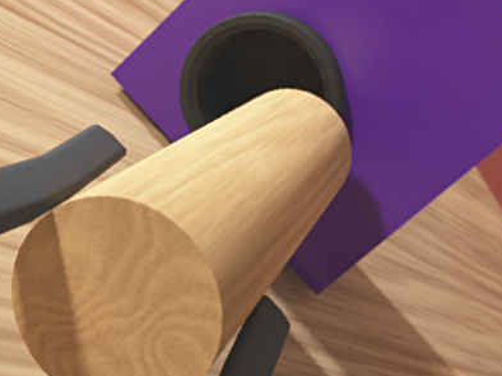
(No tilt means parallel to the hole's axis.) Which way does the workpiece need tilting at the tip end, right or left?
Left

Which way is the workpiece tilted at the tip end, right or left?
Right

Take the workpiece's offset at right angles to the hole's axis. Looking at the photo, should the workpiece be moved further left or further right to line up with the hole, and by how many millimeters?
Further left, 10.8 mm

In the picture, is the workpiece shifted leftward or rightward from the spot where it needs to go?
It's shifted rightward.

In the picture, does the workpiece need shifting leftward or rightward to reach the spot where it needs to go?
It needs shifting leftward.

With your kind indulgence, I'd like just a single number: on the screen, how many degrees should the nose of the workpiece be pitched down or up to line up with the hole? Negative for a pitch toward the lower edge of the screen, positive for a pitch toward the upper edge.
+2°

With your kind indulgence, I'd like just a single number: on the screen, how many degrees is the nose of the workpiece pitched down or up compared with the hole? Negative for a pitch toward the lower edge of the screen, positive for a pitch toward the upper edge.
-2°

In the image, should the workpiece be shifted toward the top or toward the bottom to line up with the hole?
Toward the top

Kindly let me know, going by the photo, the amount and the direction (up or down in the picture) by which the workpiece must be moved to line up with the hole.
Up, 11.9 mm
